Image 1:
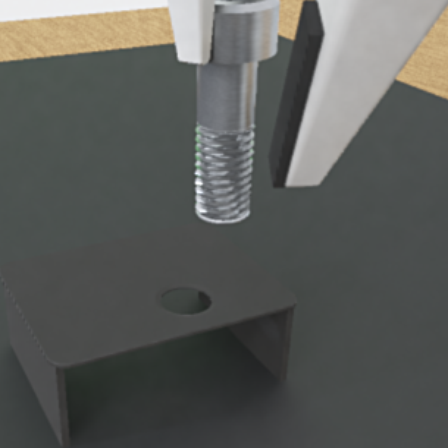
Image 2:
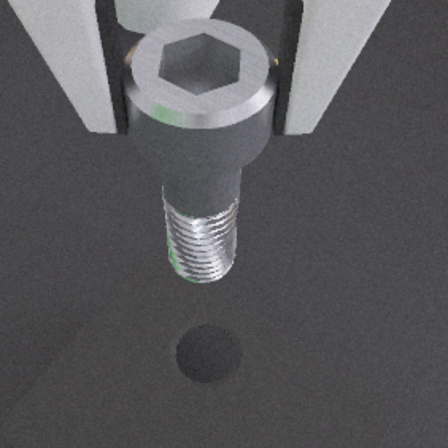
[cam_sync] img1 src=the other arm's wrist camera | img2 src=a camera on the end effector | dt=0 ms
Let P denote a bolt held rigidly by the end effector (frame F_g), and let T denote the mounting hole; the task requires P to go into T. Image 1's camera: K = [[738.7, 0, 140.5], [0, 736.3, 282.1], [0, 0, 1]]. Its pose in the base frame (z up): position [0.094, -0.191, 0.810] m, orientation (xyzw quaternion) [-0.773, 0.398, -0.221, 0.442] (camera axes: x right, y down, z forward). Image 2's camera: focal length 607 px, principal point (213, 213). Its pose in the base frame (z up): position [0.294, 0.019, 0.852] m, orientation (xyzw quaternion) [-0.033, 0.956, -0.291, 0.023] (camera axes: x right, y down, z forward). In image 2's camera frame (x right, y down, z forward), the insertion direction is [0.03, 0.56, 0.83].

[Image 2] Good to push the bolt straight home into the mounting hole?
No. Tilt the bolt's upper end 2 degrees left, pivoting on its tip. Move the bolt 2 mm left and 14 mm towards the camera. Then guide it straight in.
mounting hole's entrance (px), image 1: (185, 299)
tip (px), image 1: (222, 212)
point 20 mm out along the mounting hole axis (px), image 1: (186, 255)
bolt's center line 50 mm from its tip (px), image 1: (226, 76)
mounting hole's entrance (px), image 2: (205, 352)
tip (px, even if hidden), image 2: (201, 255)
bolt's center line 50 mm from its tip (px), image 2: (201, 146)
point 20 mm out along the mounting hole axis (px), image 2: (203, 328)
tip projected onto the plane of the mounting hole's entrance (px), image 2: (206, 314)
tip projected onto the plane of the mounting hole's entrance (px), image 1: (217, 309)
